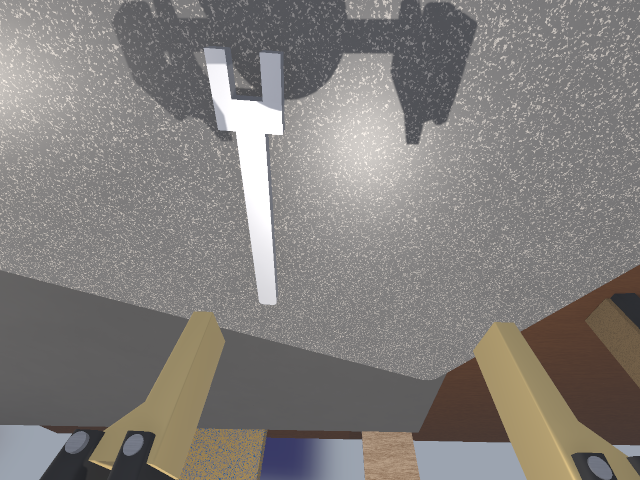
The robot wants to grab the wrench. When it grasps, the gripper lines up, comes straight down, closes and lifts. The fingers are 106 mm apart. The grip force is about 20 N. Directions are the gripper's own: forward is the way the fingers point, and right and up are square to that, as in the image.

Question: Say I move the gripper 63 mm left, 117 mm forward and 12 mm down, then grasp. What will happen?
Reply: It's held firmly, and lifts cleanly.
